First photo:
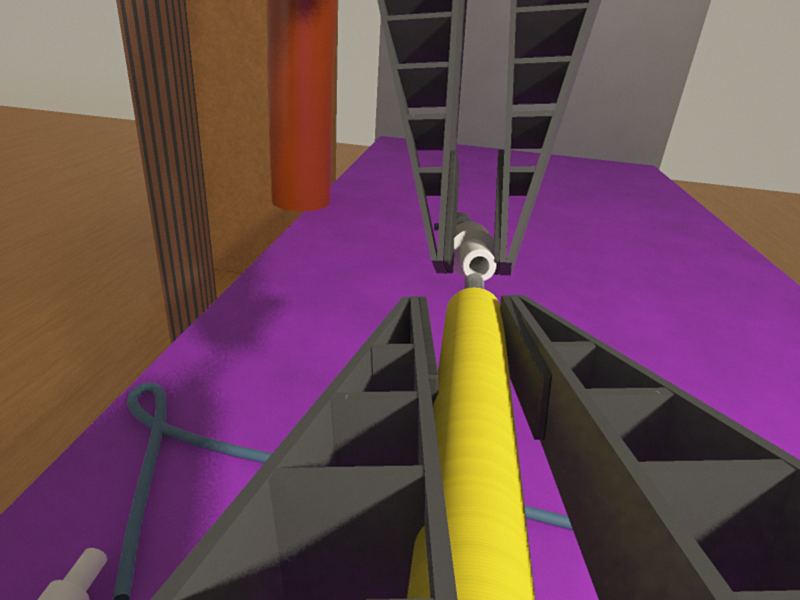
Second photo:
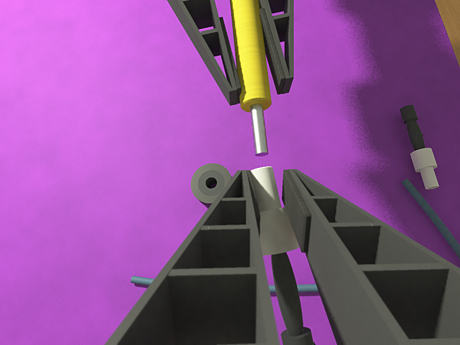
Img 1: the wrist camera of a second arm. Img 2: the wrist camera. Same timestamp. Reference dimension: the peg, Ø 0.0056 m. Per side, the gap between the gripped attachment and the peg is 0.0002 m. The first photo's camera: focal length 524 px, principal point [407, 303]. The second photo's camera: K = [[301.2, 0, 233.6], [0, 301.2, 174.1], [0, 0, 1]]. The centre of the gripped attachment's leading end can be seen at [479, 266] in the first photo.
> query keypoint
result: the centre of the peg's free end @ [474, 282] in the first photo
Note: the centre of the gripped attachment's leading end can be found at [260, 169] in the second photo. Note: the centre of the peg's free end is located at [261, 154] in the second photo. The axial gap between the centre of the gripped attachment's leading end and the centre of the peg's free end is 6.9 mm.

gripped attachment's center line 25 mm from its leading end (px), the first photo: [470, 248]
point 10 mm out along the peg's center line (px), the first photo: [474, 271]
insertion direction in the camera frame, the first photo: [-0.12, 0.38, -0.92]
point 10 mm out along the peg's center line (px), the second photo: [264, 177]
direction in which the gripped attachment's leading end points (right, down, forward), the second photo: [-0.19, -0.97, 0.15]
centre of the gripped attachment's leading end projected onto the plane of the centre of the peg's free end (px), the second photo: [258, 152]
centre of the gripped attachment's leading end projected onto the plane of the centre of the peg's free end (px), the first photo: [479, 273]
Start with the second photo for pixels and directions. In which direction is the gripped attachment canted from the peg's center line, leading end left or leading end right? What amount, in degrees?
6° left
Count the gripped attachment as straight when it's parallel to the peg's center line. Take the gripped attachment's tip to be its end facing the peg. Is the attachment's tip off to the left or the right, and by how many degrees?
The left, 6°
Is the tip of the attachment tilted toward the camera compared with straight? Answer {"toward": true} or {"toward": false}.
{"toward": true}
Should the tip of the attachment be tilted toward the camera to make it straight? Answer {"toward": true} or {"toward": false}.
{"toward": false}
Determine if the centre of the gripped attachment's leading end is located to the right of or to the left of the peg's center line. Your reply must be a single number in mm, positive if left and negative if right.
1.1
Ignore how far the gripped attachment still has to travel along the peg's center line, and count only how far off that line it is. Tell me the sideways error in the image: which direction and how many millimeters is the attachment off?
Left, 1.1 mm
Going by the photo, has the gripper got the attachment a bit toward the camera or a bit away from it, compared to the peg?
A bit toward the camera, 2.8 mm.
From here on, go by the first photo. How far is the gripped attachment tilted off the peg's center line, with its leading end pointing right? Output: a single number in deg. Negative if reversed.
6
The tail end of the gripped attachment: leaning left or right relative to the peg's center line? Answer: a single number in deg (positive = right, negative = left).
-6
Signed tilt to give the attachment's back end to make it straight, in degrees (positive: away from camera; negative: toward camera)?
-4°
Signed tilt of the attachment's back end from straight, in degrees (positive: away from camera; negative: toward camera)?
+4°
